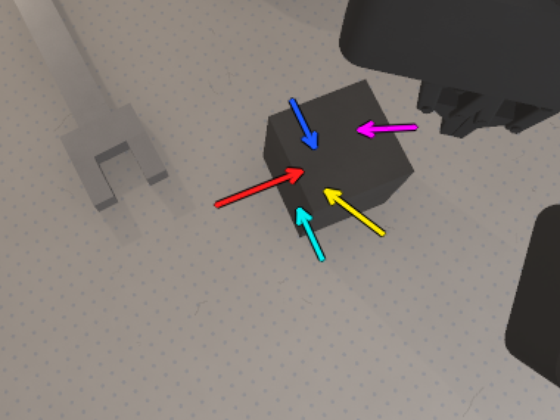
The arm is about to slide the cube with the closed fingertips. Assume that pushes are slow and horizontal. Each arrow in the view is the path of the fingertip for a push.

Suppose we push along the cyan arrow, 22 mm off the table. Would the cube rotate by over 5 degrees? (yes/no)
yes
